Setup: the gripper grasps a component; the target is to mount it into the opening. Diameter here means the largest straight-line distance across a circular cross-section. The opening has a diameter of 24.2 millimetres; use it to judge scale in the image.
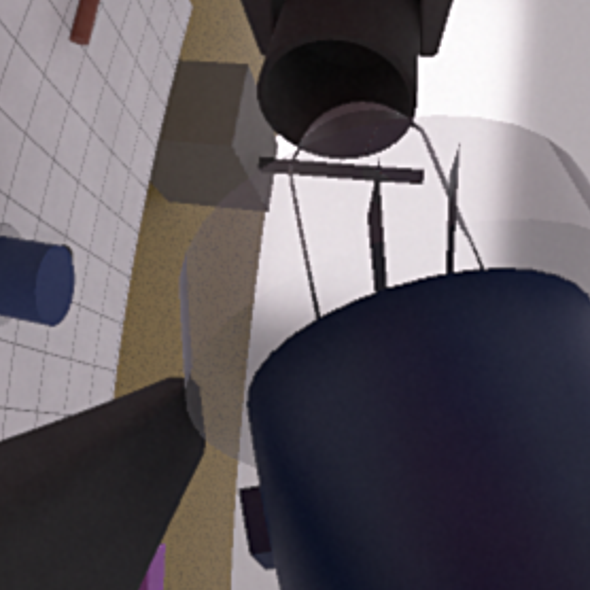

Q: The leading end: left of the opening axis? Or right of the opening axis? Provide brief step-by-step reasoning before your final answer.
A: Leading end at (355,145), opening at (336,101)
Gap along the axis ≈ 10.3 mm
Pushed straight in, it lands at (361,103)
Its miss has a component of 24.8 px right
Scale that way ≈ 6.09 px/mm
Offset = 24.8 / 6.09 = 4.1 mm
Answer: right
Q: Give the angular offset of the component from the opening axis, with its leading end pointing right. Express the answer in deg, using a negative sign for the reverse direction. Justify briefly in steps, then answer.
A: Leading end at (355,145)
50 mm back along its center line: (452,451)
If it were straight, that would be at (322,464)
The difference has a component of 127.0 px right
At about 9.48 px/mm, that's 127.0 / 9.48 = 13.4 mm
Its back end leans asin(13.4 / 50) = 16° that way, so its leading end points left
Answer: -16
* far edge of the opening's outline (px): (329,154)
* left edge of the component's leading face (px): (301,147)
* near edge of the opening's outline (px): (345,40)
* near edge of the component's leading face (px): (362,102)
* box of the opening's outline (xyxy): [264, 40, 409, 155]
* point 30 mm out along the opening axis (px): (312,243)
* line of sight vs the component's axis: 42 deg
